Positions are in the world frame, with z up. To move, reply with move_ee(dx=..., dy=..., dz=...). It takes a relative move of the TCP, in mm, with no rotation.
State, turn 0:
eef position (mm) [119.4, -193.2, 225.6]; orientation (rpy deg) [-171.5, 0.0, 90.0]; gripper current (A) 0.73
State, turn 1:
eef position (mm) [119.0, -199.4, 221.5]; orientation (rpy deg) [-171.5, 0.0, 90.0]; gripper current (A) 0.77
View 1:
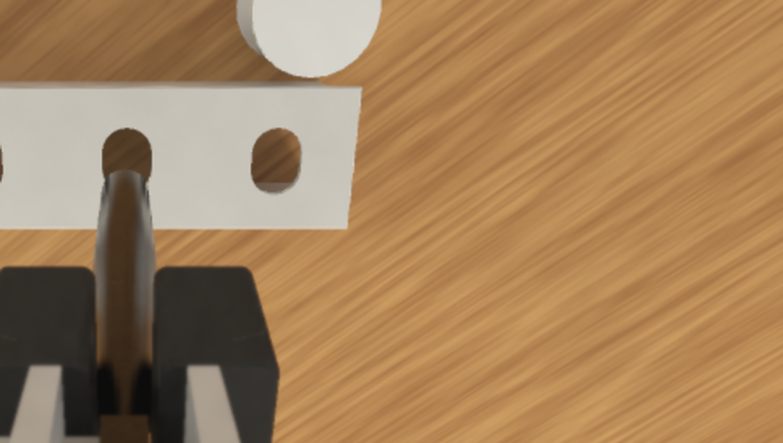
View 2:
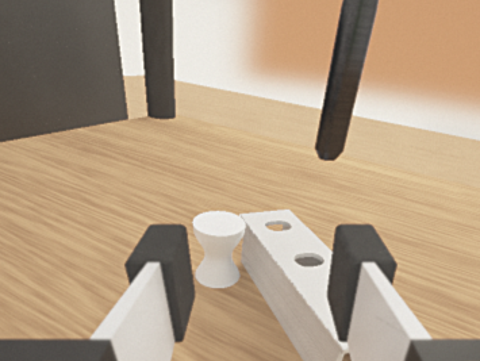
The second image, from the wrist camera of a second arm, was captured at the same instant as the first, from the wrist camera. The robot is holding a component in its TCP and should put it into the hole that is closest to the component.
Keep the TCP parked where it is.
move_ee(dx=0.0, dy=0.0, dz=0.0)

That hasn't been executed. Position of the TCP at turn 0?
[119.4, -193.2, 225.6]
